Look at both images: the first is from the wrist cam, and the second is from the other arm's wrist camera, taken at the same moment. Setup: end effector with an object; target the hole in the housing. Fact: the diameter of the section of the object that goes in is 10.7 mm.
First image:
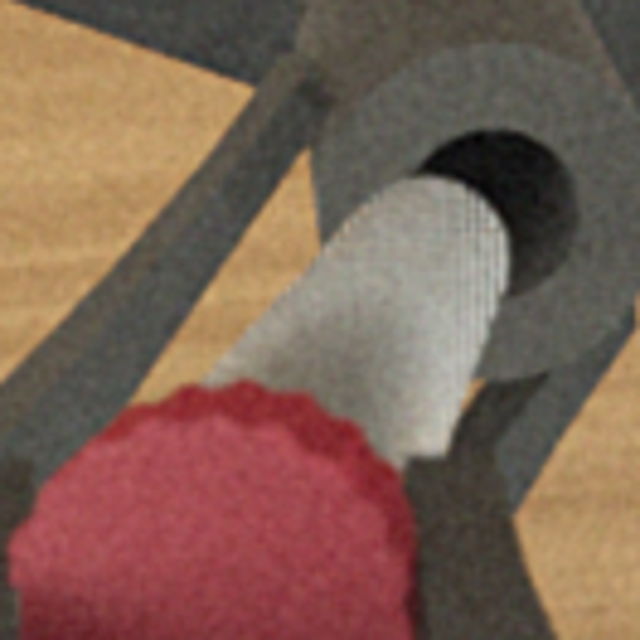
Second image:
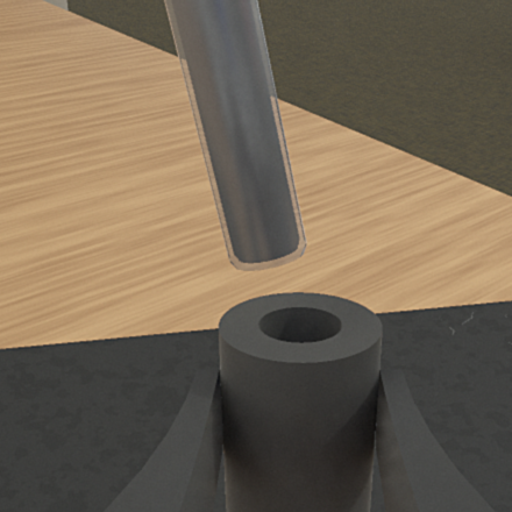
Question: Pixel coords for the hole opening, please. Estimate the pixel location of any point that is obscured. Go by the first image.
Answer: (491, 215)

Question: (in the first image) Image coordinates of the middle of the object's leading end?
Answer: (426, 259)

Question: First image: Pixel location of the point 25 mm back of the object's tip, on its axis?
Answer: (396, 308)

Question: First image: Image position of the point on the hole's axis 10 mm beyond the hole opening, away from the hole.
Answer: (504, 257)

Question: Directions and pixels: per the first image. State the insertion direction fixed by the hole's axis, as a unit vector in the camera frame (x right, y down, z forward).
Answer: [-0.03, -0.34, 0.94]

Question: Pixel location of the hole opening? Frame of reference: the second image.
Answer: (300, 324)

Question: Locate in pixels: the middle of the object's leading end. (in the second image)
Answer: (269, 258)

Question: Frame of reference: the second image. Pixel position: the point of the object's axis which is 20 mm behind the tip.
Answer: (234, 105)

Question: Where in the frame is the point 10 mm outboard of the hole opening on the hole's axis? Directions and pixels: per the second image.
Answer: (301, 258)

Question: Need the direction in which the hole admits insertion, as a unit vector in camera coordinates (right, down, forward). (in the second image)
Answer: [-0.01, 0.88, 0.47]

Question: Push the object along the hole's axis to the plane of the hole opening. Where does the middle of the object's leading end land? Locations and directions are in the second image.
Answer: (269, 332)

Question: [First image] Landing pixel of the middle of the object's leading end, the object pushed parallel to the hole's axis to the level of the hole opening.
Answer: (415, 212)

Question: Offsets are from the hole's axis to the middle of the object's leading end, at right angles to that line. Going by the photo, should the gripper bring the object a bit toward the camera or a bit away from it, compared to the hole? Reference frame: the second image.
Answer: A bit away from the camera, 2.7 mm.

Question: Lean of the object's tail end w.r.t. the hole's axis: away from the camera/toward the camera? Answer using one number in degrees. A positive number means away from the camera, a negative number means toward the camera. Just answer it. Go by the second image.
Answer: +4

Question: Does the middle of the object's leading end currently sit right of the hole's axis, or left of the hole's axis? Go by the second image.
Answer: Left

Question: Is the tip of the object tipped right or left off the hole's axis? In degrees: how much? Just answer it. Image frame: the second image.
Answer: 12° right

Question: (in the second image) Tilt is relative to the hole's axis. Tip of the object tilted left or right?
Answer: Right
